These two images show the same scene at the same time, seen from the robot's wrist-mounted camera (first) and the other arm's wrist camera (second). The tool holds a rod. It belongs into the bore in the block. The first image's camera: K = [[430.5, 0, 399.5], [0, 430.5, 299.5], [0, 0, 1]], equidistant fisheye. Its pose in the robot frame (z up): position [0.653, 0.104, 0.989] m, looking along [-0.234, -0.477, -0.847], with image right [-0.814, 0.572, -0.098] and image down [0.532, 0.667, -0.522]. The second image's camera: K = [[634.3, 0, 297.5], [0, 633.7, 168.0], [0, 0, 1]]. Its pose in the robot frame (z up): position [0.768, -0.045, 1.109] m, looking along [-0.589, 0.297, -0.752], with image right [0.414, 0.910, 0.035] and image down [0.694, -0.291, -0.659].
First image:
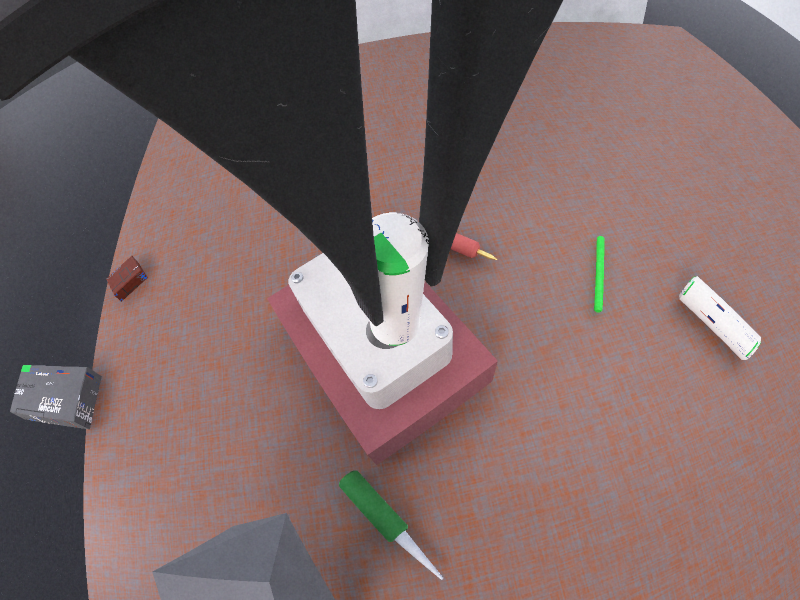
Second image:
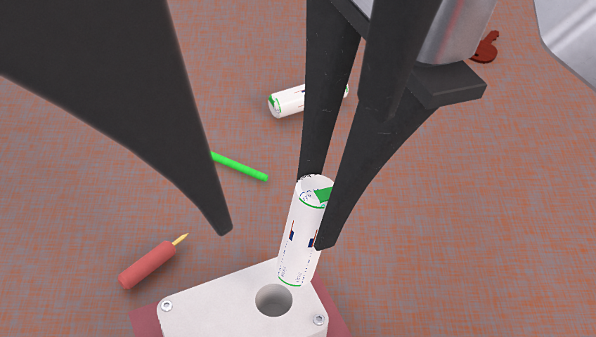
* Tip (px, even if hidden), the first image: (394, 324)
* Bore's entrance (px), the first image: (387, 329)
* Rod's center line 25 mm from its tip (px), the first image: (394, 296)
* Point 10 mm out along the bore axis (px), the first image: (384, 318)
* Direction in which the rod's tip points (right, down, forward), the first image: [0.00, 0.42, 0.91]
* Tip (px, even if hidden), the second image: (293, 272)
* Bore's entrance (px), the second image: (273, 299)
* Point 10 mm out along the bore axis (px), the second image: (274, 289)
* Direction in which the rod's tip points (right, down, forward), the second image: [-0.17, 0.70, 0.69]
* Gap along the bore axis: 20 mm
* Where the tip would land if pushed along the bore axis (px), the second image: (292, 293)
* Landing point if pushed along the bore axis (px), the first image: (400, 346)

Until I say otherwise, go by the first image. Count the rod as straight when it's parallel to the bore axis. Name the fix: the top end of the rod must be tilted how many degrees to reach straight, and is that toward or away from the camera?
8 degrees away from the camera

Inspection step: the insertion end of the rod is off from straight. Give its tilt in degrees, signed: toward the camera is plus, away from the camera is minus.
-8°

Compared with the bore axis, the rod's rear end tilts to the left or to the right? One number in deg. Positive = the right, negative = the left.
4

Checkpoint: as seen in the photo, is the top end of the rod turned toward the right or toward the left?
right

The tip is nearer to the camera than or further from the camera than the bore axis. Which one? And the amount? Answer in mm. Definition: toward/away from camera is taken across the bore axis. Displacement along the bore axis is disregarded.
10 mm nearer

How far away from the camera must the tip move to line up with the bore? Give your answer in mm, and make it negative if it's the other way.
10

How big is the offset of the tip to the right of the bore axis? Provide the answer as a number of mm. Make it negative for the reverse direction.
4

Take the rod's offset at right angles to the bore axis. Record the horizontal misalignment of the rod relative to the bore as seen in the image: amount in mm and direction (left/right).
4 mm right

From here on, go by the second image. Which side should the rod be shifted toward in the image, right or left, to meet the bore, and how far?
Left, 9 mm

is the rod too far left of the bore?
no

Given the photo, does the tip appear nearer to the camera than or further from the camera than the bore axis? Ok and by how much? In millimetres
4 mm further

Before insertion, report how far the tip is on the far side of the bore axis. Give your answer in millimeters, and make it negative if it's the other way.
4
